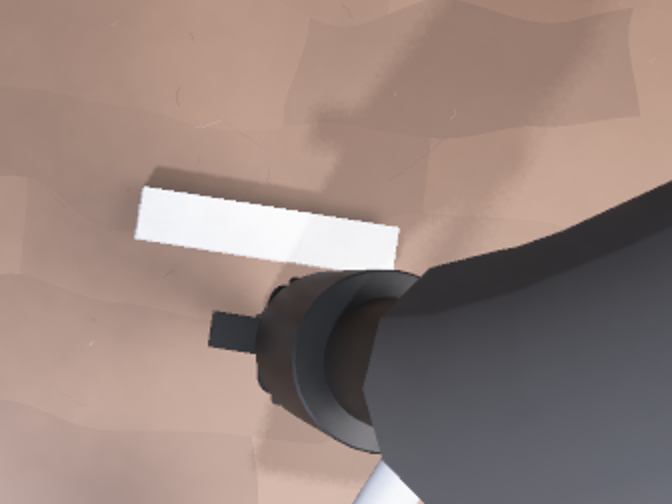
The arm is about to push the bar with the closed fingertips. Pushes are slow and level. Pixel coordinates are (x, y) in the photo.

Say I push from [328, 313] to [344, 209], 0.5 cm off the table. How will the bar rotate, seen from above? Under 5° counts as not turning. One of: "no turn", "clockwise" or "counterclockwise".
counterclockwise
